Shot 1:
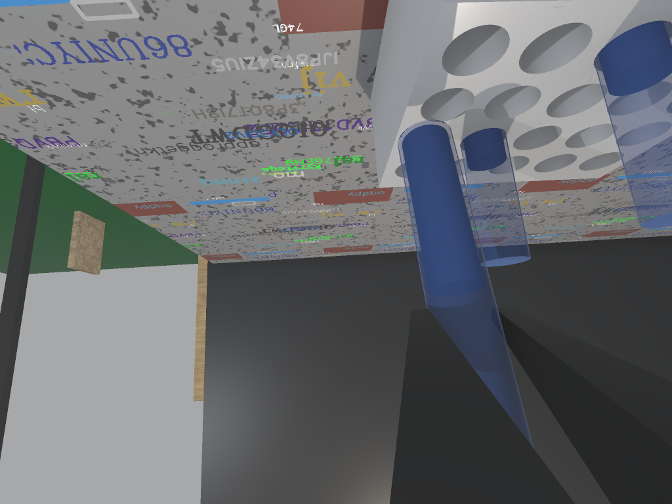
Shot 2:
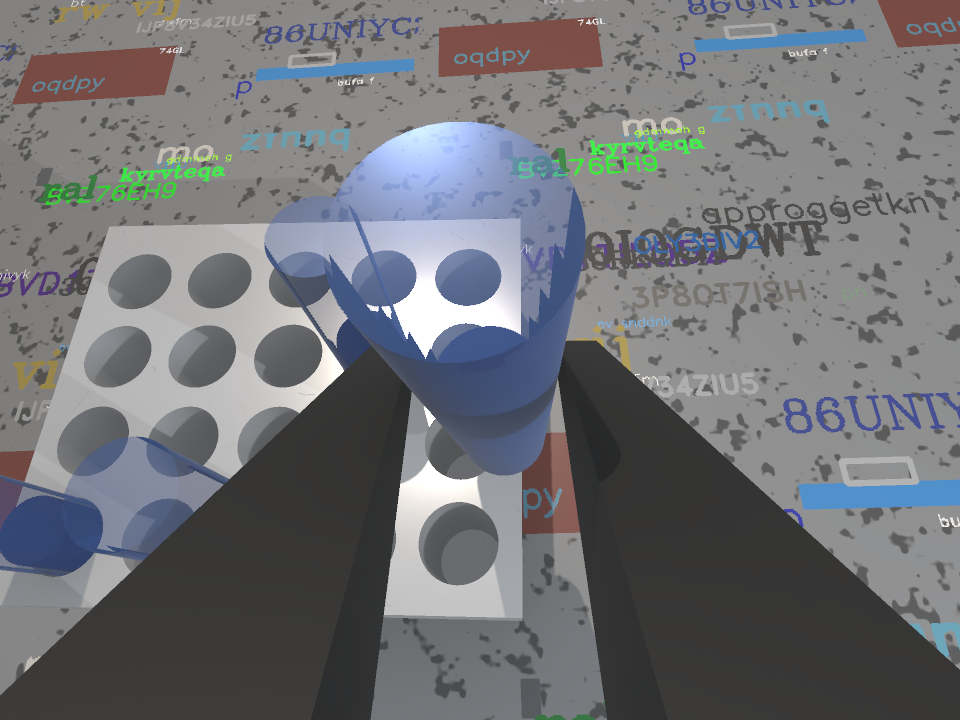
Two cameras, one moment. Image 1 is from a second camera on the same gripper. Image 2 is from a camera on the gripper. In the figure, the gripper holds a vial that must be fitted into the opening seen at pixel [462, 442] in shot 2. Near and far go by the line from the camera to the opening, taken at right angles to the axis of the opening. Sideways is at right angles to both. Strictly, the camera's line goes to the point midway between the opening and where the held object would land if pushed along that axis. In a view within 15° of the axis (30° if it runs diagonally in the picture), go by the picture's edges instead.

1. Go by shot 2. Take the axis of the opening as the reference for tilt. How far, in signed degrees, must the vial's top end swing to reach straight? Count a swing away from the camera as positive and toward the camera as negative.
+9°
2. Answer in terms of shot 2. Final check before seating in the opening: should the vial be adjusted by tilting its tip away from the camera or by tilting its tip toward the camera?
It should be adjusted by tilting its tip 9° toward the camera.
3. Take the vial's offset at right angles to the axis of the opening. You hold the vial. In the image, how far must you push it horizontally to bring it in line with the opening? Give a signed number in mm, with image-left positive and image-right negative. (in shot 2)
+13 mm
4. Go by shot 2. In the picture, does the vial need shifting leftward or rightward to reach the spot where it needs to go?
It needs shifting leftward.
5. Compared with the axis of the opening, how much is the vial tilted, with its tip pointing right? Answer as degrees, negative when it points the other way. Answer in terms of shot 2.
+2
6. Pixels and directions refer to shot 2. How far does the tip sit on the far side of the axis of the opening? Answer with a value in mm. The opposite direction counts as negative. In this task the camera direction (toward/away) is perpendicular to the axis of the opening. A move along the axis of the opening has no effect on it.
-6
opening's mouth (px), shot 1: (446, 106)
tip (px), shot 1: (423, 137)
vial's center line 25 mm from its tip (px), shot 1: (434, 186)
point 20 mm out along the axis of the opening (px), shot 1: (453, 145)
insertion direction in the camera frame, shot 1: [-0.06, -0.97, 0.24]
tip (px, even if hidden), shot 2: (503, 434)
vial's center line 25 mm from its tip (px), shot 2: (500, 420)
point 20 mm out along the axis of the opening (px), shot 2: (455, 422)
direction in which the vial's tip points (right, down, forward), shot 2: [0.07, 0.26, 0.96]
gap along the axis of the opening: 17 mm
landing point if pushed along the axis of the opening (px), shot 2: (505, 451)
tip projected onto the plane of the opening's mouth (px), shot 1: (419, 103)
